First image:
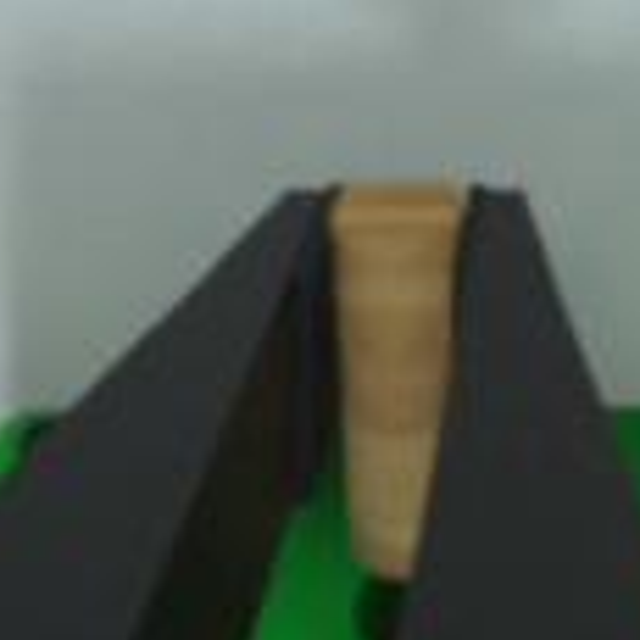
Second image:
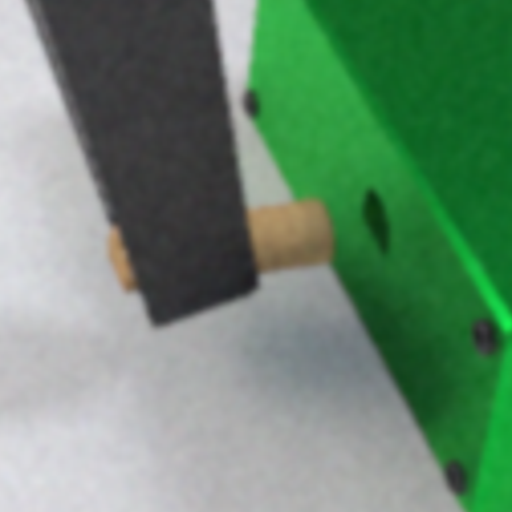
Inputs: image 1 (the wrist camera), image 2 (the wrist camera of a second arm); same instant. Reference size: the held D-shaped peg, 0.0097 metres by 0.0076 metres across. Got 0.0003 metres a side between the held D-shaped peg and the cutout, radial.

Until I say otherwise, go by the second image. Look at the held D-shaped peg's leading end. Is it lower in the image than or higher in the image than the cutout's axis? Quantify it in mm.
Lower, 0.2 mm
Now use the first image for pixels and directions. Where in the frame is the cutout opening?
(416, 606)
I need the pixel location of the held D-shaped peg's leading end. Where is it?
(411, 528)
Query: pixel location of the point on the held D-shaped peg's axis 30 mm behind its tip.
(396, 216)
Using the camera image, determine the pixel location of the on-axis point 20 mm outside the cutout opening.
(407, 410)
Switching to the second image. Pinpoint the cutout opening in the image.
(375, 222)
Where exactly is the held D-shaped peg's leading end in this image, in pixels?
(323, 231)
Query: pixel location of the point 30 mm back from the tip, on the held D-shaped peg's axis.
(124, 260)
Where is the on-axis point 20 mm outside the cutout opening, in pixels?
(245, 241)
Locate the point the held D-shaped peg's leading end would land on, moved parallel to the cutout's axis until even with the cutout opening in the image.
(376, 223)
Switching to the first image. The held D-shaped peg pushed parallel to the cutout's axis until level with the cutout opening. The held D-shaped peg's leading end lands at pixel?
(415, 606)
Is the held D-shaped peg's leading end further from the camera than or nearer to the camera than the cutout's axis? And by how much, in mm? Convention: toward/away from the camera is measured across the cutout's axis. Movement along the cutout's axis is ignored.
Further, 0.1 mm
